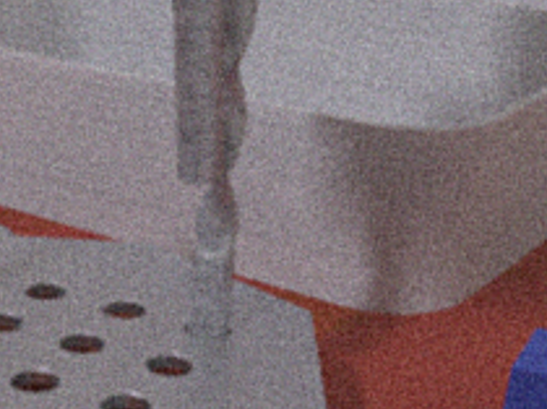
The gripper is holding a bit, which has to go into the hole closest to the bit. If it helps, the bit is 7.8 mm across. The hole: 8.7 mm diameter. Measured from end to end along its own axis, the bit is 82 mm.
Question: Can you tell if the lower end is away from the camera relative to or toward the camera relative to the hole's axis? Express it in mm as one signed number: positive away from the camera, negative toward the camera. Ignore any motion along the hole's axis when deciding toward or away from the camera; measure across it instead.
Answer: 2.1

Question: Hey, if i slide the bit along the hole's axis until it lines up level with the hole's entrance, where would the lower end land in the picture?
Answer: (187, 360)

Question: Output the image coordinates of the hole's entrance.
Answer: (169, 364)

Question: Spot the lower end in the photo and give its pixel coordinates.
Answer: (200, 179)

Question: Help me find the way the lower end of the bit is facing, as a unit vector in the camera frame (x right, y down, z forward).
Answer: [0.08, 0.91, 0.41]

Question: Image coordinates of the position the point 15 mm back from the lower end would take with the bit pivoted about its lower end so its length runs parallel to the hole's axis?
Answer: (207, 90)

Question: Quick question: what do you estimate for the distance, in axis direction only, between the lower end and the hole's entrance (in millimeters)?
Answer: 33.9

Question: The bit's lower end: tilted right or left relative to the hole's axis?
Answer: Right

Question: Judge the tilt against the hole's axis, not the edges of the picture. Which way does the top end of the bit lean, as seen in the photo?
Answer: Left

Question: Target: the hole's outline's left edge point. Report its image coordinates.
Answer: (145, 362)
